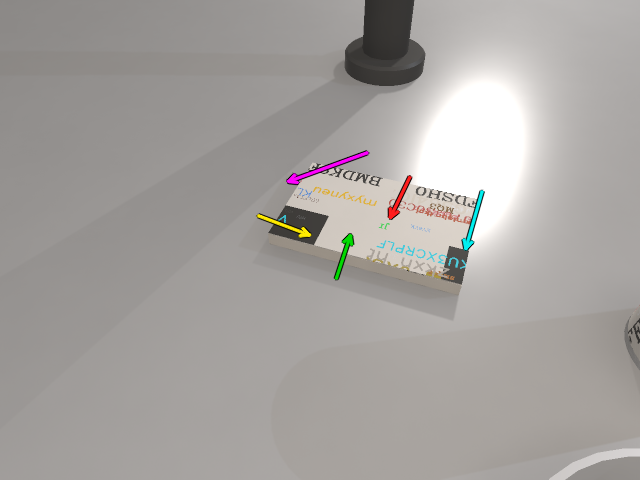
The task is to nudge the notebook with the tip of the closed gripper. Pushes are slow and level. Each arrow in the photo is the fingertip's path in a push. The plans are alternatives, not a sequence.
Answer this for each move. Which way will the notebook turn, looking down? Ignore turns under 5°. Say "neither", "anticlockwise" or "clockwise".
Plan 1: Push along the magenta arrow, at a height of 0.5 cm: anticlockwise
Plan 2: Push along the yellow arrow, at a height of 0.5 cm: anticlockwise
